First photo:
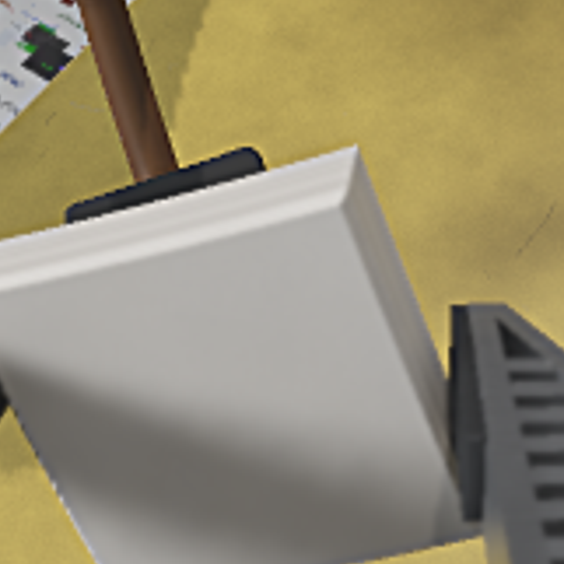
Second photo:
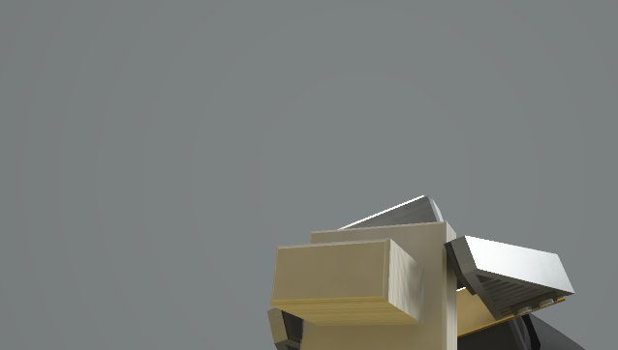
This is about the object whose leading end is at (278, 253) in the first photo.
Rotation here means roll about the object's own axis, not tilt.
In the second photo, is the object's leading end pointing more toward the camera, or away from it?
toward

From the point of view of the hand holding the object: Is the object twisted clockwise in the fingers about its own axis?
no

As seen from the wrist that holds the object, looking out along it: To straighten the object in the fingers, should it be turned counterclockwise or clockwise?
clockwise

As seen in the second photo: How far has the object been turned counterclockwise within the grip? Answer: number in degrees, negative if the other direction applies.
-19
